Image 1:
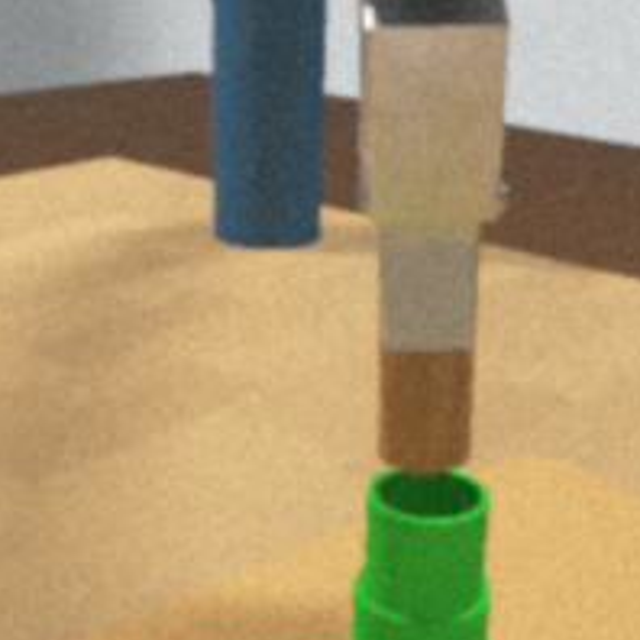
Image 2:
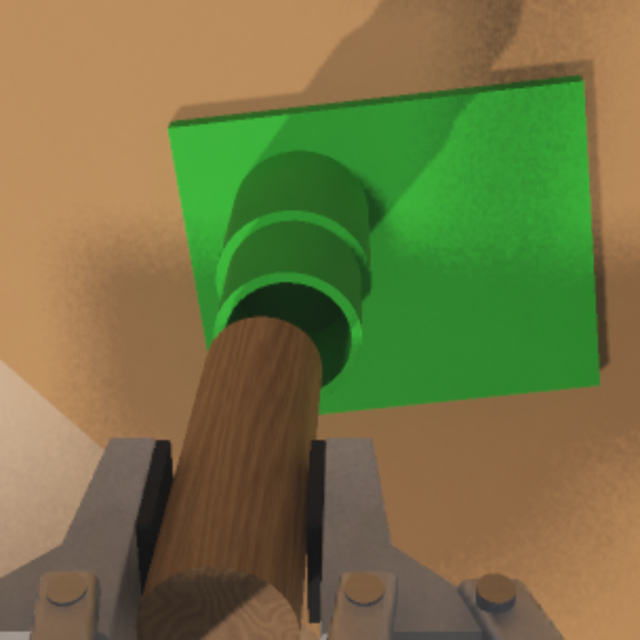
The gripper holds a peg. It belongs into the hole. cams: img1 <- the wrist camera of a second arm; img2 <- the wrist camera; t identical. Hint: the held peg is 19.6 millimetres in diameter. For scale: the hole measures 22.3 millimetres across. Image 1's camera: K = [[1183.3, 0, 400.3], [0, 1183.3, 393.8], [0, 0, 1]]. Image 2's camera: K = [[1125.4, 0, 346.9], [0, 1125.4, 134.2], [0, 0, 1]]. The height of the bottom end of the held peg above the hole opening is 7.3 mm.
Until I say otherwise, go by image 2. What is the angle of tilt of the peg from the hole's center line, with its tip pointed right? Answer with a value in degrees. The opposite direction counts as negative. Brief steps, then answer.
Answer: Tip at (263, 368)
50 mm back along its center line: (226, 583)
If it were straight, that would be at (235, 573)
The difference has a component of 8.1 px left
At about 7.94 px/mm, that's 8.1 / 7.94 = 1.0 mm
Its tail end leans asin(1.0 / 50) = 1° that way, so its tip points right
Answer: 1

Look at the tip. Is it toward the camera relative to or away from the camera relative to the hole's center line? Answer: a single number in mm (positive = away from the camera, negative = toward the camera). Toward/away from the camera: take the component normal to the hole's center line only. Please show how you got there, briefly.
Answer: Image 2: tip at (263, 368), hole at (287, 340)
Image 1: tip at (424, 453), hole at (428, 492)
Let g be the gap along the axis, d the offset away from image 2's camera, and s the offset to the right in image 2
s ≈ -3.5 mm
In image 2 it looks 5.0 mm out along the axis: 0.49 g + 0.87 d + 0.02 s = 5.0
In image 1 it looks 8.2 mm out along the axis: 0.89 g + 0.02 d - 0.46 s = 8.2
Solving: g = 7.4 mm, d = 1.7 mm
Answer: 1.7

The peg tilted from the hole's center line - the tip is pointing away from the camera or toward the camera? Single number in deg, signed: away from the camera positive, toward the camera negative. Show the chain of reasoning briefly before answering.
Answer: Tip at (263, 368)
50 mm back along its center line: (226, 583)
If it were straight, that would be at (235, 573)
The difference has a component of 10.9 px away from the camera
At about 6.5 px/mm, that's 10.9 / 6.5 = 1.7 mm
Its tail end leans asin(1.7 / 50) = 2° that way, so its tip points toward the camera
Answer: -2

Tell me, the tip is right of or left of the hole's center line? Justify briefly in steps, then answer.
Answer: Tip at (263, 368), hole at (287, 340)
Gap along the axis ≈ 7.3 mm
Pushed straight in, it lands at (266, 346)
Its miss has a component of 20.4 px left
Scale that way ≈ 5.75 px/mm
Offset = 20.4 / 5.75 = 3.5 mm
Answer: Left
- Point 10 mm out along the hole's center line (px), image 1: (431, 449)
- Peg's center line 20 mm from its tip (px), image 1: (426, 362)
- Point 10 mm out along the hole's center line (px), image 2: (284, 370)
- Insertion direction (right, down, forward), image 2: [0.00, -0.32, 0.95]
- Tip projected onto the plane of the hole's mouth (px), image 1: (422, 484)
